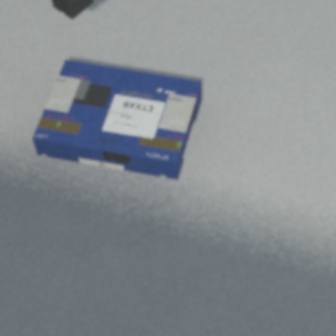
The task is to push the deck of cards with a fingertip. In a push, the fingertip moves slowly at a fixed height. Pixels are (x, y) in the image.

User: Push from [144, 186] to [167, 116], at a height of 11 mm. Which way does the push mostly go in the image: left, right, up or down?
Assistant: up

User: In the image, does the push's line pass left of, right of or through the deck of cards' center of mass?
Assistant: Right of it

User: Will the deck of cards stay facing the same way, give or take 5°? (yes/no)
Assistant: no
